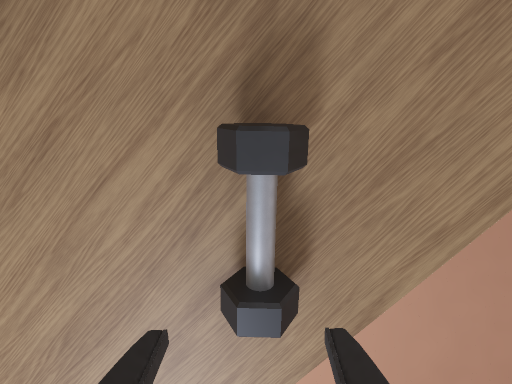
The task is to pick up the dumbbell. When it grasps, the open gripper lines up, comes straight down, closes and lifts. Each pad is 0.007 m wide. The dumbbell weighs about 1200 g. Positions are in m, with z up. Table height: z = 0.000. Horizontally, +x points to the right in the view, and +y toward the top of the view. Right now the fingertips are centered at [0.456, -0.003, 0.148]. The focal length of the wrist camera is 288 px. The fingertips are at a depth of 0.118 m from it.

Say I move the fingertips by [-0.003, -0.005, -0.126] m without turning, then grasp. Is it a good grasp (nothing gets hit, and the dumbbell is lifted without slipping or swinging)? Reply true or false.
true
